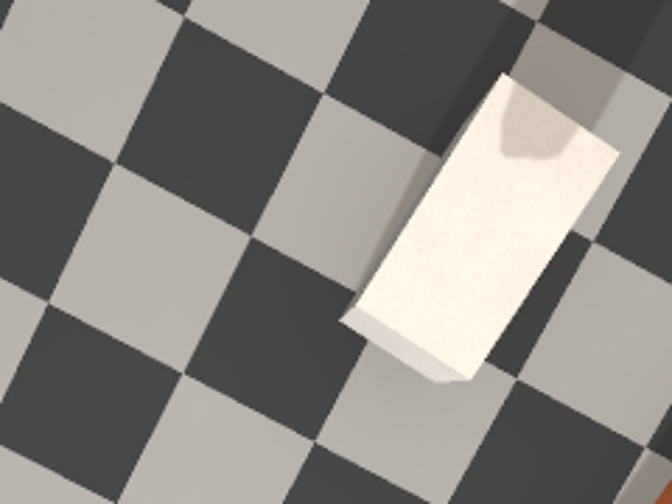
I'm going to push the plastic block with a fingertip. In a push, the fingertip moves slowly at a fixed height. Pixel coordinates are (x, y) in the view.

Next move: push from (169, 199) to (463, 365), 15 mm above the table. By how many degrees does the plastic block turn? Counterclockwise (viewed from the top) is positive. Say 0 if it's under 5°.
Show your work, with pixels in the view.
In the view, it goes mostly right.
The center of mass is at (465, 245).
The push's line passes below the center of mass.
Pushing right, below the center of mass, turns it counterclockwise.
Answer: 58
